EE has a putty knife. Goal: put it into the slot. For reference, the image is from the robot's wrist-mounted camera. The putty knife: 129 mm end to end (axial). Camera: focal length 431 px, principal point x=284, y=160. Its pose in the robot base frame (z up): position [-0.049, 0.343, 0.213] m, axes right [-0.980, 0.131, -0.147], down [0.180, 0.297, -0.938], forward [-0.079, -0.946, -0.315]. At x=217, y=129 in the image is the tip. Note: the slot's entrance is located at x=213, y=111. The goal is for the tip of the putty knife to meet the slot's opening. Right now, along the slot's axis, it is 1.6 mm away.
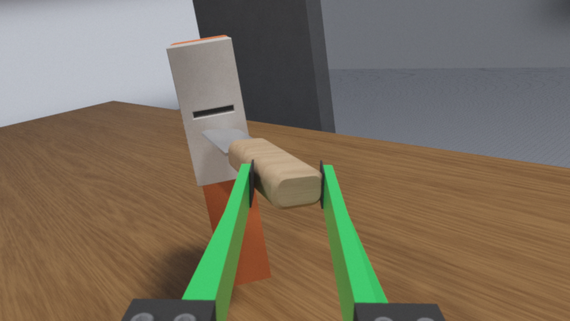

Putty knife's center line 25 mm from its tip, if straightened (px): x=219, y=139
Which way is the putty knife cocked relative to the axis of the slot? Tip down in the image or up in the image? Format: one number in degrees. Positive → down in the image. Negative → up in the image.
2
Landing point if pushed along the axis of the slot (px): x=217, y=129
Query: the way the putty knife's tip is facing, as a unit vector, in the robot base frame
[0.26, -0.97, 0.00]
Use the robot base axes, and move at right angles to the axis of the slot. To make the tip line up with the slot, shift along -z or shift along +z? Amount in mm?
11.7 mm +z
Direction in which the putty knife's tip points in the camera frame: [-0.38, -0.24, 0.89]
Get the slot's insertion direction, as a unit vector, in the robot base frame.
[0.05, -1.00, 0.00]
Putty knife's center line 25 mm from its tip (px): x=227, y=137
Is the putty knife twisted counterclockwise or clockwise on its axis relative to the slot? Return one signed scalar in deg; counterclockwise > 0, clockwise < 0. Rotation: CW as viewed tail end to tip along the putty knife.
-9
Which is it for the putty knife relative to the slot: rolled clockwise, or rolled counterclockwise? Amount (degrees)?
9° clockwise
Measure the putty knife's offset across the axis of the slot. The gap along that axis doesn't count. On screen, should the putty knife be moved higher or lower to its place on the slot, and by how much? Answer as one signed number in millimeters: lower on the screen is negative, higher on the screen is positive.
+11.5 mm
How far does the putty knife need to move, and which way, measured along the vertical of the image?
11.5 mm toward the top
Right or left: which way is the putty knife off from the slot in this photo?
It's off to the right.
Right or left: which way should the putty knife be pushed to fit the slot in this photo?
It should be pushed to the left.
